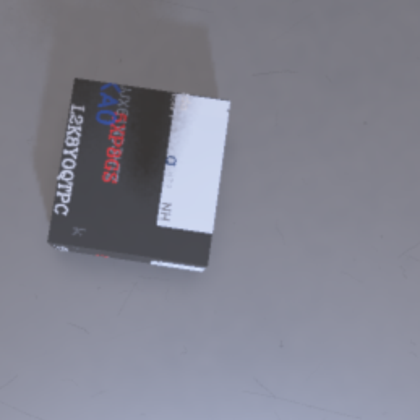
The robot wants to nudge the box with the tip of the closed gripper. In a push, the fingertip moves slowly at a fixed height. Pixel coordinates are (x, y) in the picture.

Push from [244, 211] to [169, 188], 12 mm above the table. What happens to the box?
It slides along with almost no turn.
